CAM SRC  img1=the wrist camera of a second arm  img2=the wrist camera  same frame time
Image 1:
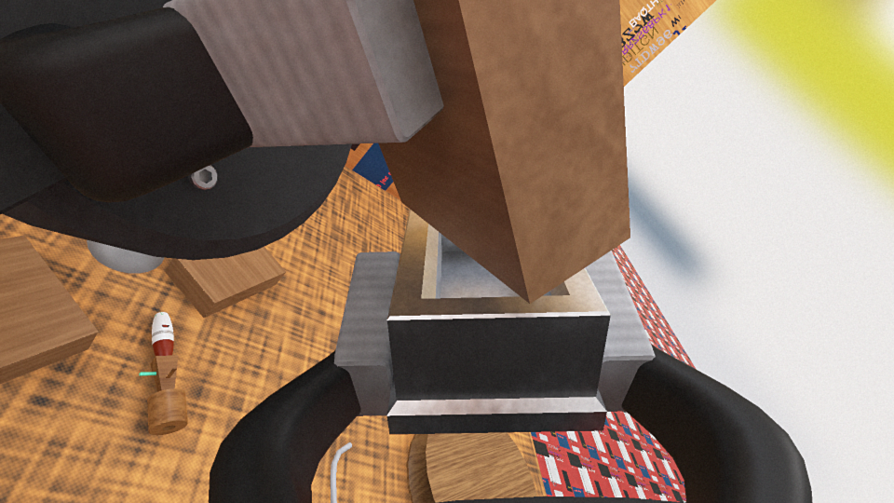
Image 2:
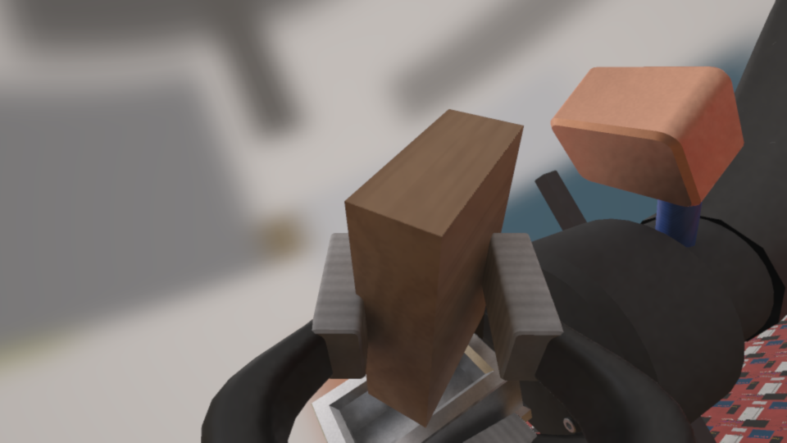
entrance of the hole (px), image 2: (409, 388)
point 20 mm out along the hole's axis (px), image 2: (392, 343)
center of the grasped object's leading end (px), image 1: (495, 217)
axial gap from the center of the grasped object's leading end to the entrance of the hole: 8 mm
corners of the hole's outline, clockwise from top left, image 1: (439, 195), (517, 192), (554, 288), (434, 291)

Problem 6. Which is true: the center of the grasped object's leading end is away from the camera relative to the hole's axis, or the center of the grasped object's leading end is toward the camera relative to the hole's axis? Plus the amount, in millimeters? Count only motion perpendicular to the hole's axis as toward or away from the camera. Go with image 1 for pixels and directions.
10 mm toward

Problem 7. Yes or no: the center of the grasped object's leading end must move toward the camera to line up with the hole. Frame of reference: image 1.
no
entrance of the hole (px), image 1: (484, 231)
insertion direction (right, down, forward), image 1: [0.03, 0.88, 0.47]
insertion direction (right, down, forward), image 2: [0.26, 0.82, 0.51]

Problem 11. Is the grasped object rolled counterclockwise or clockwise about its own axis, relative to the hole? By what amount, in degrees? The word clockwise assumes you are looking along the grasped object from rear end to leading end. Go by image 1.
29° counterclockwise

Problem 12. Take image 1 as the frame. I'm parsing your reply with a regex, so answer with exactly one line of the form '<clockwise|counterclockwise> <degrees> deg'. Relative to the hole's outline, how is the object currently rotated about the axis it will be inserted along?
counterclockwise 29 deg
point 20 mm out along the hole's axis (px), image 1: (485, 128)
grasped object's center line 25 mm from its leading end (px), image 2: (435, 296)
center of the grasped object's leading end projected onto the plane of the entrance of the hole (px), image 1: (494, 256)

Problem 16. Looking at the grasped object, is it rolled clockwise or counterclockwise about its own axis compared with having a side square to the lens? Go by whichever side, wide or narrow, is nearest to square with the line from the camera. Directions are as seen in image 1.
counterclockwise

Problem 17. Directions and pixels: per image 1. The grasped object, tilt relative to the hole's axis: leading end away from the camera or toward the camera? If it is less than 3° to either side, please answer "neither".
away

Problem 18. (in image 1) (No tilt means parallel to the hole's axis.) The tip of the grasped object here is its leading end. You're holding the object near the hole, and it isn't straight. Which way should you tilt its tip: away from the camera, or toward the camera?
toward
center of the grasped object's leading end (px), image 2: (430, 350)

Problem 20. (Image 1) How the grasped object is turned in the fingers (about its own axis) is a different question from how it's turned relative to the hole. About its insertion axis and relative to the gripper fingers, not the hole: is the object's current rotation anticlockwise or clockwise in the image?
clockwise

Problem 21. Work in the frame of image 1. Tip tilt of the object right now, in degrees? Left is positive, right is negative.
-13°

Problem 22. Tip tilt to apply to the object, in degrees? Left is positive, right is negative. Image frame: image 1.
+13°
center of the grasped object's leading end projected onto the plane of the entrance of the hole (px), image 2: (436, 366)
